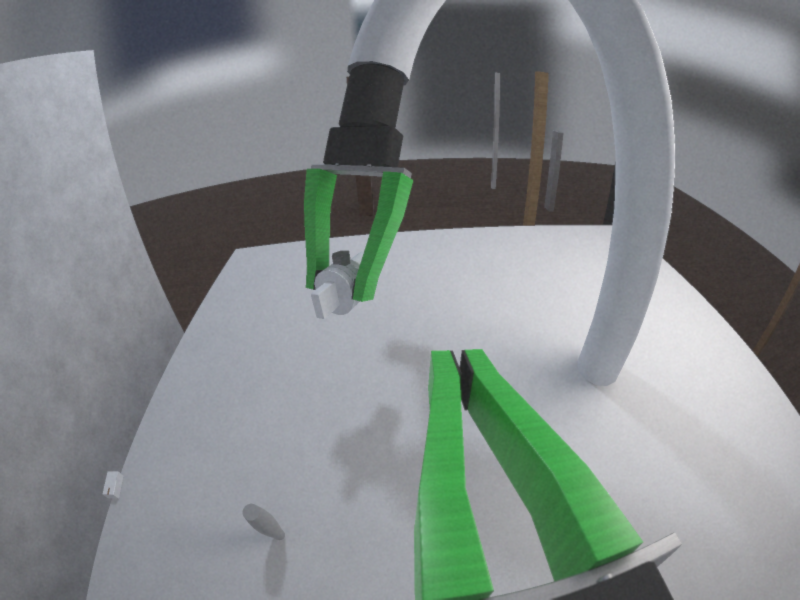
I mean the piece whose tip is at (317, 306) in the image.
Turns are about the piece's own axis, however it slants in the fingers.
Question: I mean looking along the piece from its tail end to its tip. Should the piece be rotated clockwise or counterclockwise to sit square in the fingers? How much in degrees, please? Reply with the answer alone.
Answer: Counterclockwise, 7°
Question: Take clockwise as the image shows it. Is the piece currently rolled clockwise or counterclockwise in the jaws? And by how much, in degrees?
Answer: Counterclockwise, 7°
